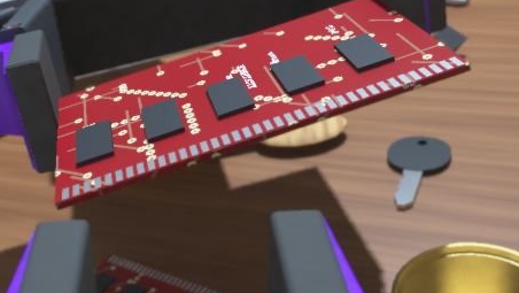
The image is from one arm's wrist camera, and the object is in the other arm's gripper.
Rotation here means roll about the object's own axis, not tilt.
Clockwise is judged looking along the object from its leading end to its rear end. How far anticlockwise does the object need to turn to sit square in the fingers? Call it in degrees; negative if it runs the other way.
-6
